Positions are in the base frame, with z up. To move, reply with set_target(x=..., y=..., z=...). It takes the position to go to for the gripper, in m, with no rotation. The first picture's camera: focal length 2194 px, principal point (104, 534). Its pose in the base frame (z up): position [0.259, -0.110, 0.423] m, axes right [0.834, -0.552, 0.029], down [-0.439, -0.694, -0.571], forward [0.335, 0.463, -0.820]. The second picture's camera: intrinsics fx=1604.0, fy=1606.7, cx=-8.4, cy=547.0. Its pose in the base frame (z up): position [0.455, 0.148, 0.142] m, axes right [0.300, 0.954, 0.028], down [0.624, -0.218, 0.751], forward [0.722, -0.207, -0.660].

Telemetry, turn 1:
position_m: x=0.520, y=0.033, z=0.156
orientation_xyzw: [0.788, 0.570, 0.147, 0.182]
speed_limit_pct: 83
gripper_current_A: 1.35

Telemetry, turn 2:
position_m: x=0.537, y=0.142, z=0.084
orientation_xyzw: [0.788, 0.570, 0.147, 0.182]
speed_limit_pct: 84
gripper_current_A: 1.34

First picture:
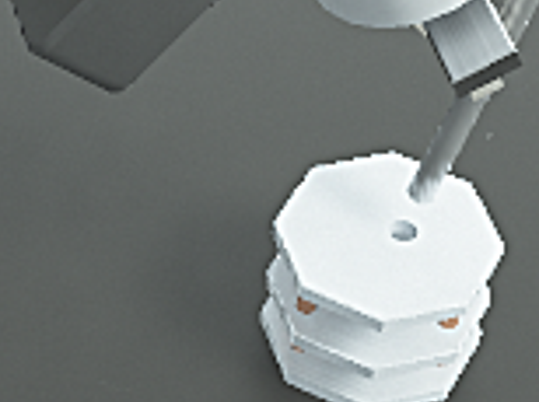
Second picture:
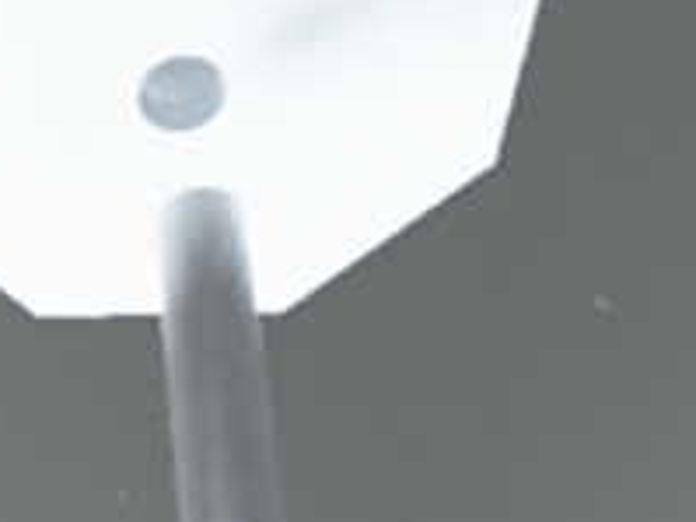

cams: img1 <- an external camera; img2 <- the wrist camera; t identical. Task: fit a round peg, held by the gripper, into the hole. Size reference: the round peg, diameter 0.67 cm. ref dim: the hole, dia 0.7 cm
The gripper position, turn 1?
x=0.520, y=0.033, z=0.156
